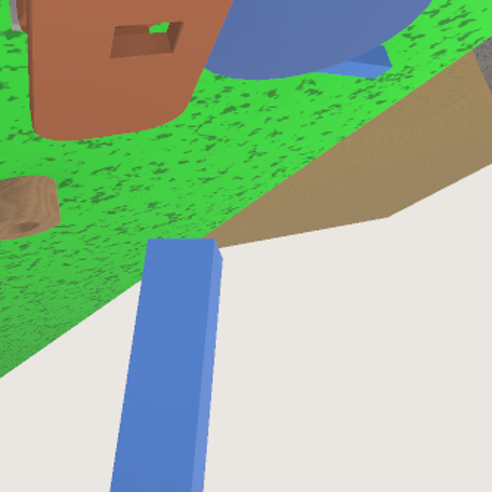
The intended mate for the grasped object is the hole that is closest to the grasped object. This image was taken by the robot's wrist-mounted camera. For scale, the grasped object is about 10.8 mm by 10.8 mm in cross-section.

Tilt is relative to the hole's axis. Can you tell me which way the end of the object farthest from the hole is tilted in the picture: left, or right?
Left

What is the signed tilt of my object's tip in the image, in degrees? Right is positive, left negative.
18°

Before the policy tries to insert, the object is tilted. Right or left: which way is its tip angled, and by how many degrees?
Right, 18 degrees

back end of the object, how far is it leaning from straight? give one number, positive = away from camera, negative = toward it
-7°

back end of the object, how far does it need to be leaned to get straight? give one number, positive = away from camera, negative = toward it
+7°

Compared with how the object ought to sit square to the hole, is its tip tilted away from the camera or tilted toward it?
Away from the camera

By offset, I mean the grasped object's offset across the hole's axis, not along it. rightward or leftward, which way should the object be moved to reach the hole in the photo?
rightward

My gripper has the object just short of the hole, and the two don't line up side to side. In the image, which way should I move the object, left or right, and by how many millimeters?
Right, 1 mm
